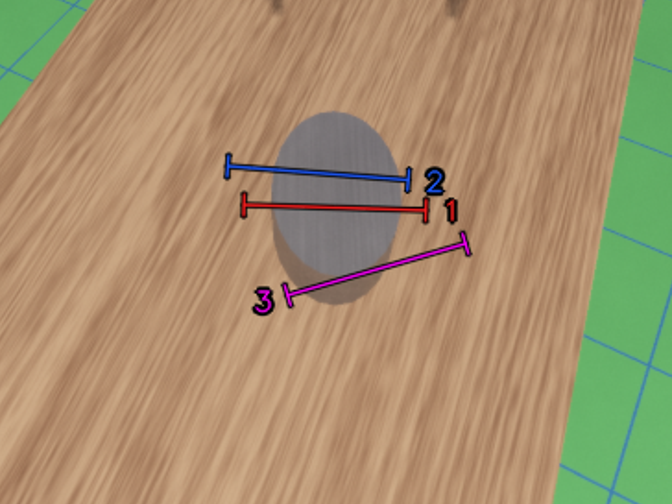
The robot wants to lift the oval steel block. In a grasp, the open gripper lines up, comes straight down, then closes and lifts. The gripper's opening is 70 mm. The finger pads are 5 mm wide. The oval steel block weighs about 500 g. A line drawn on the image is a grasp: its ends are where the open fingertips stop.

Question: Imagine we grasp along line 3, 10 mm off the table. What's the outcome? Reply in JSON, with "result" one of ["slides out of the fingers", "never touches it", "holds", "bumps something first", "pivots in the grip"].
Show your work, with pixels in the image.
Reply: Open fingertips: [287, 295] and [465, 243]
Way in: clear.
The fingers overlap it by 13 mm from their tips.
They meet a corner or a slope.
That's too steep for friction to hold.
Answer: {"result": "slides out of the fingers"}
